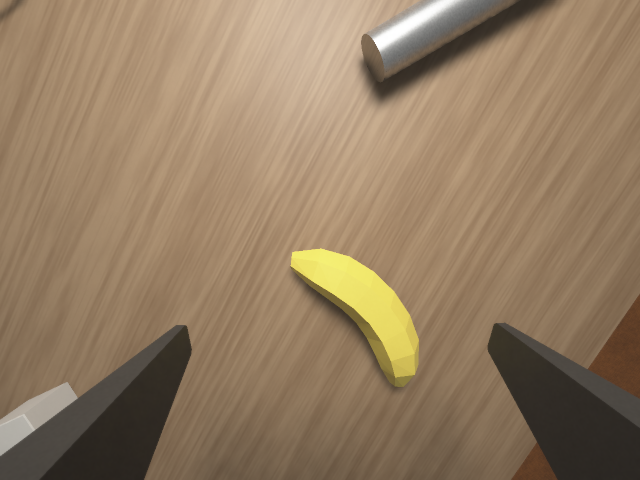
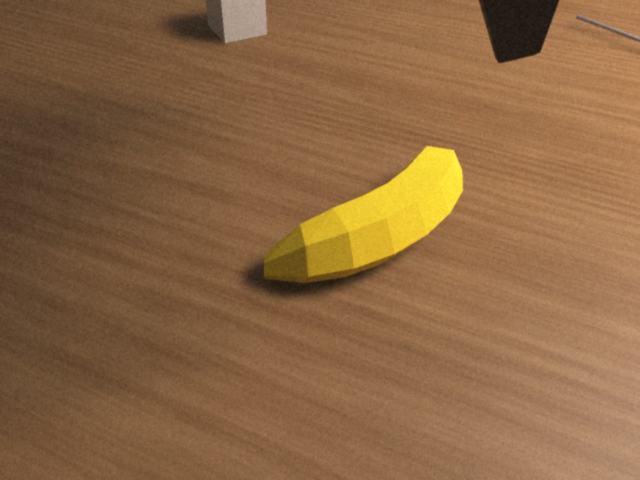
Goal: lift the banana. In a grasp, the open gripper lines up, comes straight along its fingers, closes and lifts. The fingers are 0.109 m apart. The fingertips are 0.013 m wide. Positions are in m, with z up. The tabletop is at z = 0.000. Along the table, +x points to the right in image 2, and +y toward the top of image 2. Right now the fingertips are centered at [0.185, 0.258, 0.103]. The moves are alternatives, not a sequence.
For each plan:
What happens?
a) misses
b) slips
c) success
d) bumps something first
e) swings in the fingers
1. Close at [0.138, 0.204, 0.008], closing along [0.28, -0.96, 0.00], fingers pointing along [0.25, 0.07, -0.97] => c
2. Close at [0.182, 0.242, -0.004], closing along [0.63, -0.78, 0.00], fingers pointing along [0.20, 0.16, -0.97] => d
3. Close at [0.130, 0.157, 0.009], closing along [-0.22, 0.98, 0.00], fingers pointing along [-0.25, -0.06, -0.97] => d
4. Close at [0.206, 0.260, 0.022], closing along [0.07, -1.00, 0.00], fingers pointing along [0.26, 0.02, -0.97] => a
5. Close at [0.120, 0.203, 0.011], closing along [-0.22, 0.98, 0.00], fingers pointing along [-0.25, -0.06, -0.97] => c
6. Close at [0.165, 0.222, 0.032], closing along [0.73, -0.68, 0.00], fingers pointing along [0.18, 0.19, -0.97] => a
